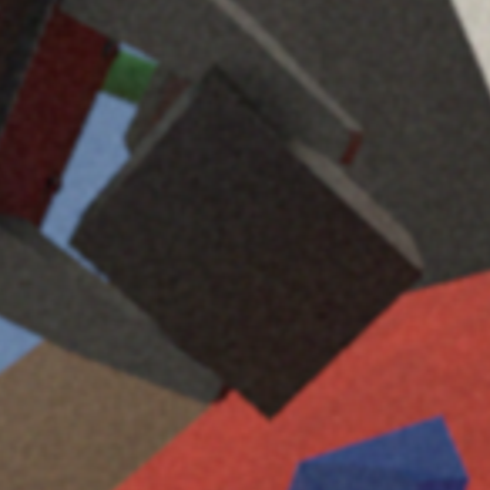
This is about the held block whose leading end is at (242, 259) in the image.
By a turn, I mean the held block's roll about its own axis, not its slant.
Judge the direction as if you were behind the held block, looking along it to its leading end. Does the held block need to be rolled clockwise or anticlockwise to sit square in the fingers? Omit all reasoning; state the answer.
clockwise

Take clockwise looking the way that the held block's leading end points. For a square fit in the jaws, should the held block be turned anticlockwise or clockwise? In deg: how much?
17 degrees clockwise
